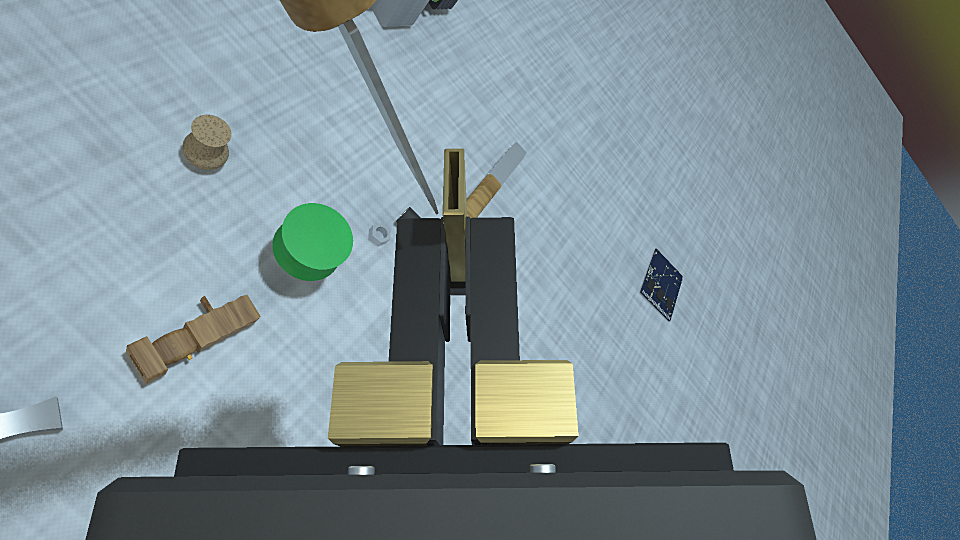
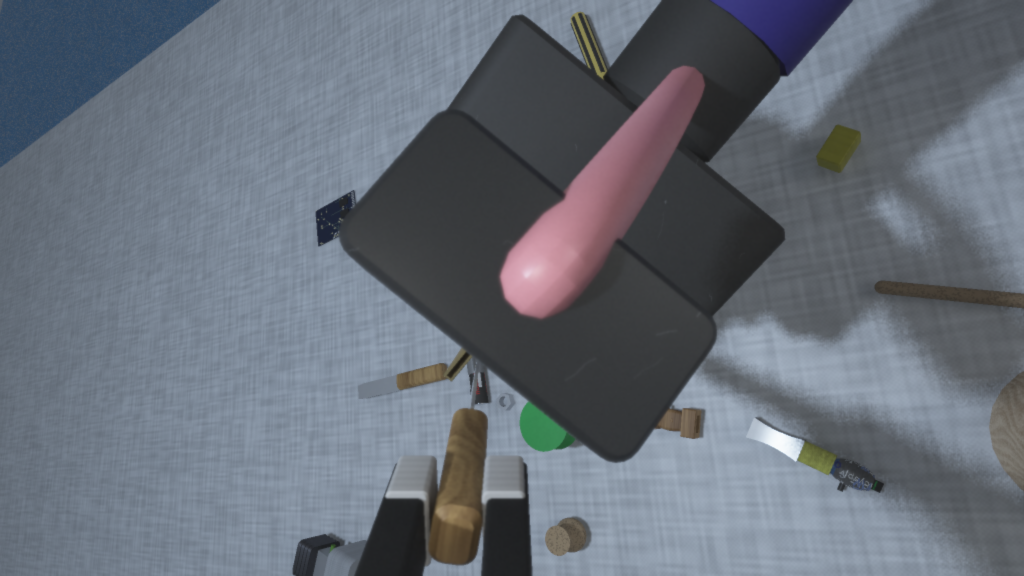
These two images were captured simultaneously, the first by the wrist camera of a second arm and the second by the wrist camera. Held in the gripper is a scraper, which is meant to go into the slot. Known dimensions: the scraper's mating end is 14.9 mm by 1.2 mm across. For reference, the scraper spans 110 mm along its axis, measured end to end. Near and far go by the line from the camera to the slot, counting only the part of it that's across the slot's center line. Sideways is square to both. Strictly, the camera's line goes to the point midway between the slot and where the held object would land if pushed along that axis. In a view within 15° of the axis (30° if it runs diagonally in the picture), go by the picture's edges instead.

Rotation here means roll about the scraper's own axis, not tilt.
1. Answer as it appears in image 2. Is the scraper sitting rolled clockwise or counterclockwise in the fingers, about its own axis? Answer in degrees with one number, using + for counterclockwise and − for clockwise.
-10

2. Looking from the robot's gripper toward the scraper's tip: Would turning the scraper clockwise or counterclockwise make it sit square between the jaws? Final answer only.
Counterclockwise
